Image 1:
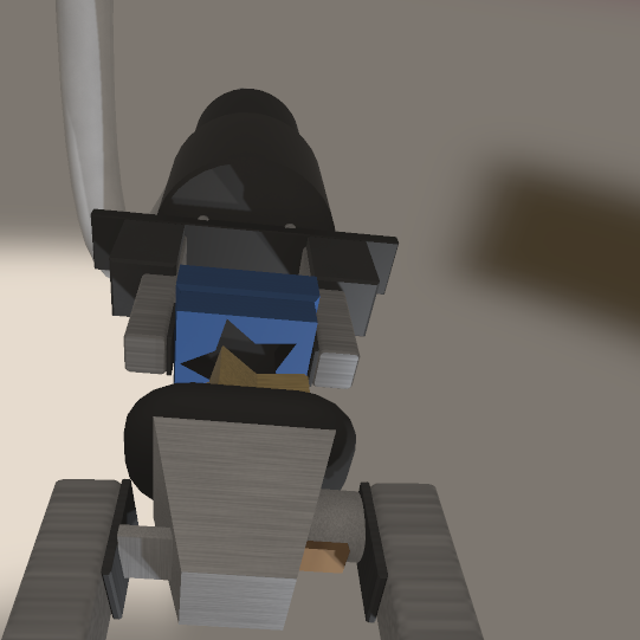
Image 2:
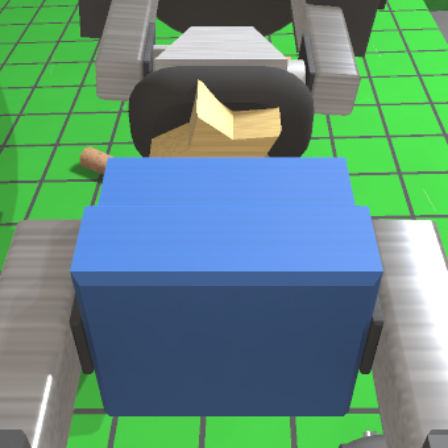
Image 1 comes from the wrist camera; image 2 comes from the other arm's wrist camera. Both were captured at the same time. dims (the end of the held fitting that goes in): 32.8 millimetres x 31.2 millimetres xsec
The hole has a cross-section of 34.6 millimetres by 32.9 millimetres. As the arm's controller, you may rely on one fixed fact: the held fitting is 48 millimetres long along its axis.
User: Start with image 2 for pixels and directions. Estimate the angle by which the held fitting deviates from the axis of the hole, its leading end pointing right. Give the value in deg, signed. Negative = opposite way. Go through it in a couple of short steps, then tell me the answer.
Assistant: Leading end at (220, 166)
30 mm back along its center line: (221, 86)
If it were straight, that would be at (221, 86)
The difference has a component of 0.0 px left
At about 3.64 px/mm, that's 0.0 / 3.64 = 0.0 mm
Its rear end leans asin(0.0 / 30) = 0° that way
=> 0

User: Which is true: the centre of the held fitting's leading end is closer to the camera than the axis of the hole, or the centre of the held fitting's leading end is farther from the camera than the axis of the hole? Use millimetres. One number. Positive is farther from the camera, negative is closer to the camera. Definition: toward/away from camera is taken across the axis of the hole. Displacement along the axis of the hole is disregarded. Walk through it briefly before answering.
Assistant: Leading end at (220, 166), hole at (226, 230)
Gap along the axis ≈ 32.5 mm
Pushed straight in, it lands at (219, 286)
Its miss has a component of 55.9 px farther from the camera
Scale that way ≈ 3.26 px/mm
Offset = 55.9 / 3.26 = 17.1 mm
=> 17.1
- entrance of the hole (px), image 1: (241, 368)
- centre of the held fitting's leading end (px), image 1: (240, 401)
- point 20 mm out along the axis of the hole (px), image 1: (240, 416)
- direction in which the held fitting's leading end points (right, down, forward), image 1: [0.01, -0.60, 0.80]
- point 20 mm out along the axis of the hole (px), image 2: (226, 151)
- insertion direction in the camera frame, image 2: [0.00, 0.61, -0.80]
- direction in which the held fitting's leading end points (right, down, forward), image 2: [0.00, 0.60, -0.80]
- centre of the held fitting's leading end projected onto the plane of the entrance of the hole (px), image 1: (242, 320)
